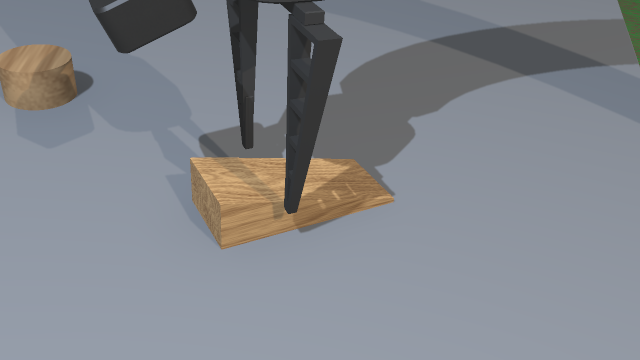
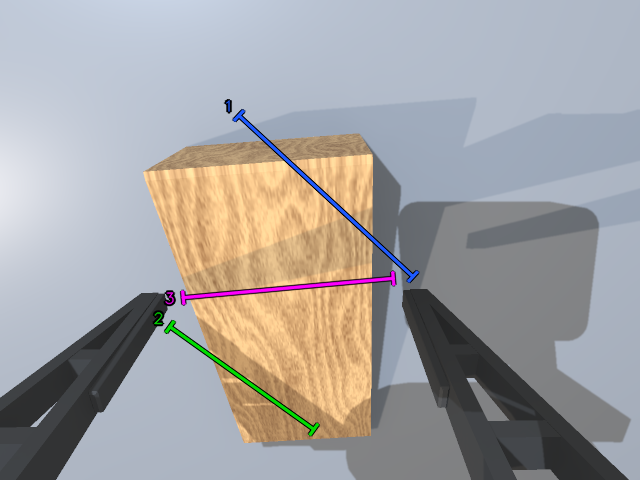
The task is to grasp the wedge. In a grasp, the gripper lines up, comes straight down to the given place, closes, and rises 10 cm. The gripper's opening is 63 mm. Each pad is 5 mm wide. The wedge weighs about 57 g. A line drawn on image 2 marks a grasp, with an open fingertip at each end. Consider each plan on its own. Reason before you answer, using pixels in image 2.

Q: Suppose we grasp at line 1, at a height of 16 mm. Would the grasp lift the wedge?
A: Open fingertips: (238, 115) and (412, 276)
Way in: clear.
The fingers overlap it by 15 mm from their tips.
They meet a corner or a slope.
That's too steep for friction to hold.
Answer: No

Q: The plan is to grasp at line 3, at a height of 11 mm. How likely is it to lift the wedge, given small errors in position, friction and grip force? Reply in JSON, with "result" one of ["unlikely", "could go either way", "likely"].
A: Open fingertips: (183, 297) and (393, 278)
Way in: clear.
The fingers overlap it by 10 mm from their tips.
Width at the pads: 48 mm
Once gripped, the pads press on it head-on.
Weight: about 57 g
Center of mass: (285, 285), 1 mm horizontally from the middle of where it's gripped
The pads can hold that.
Answer: {"result": "likely"}
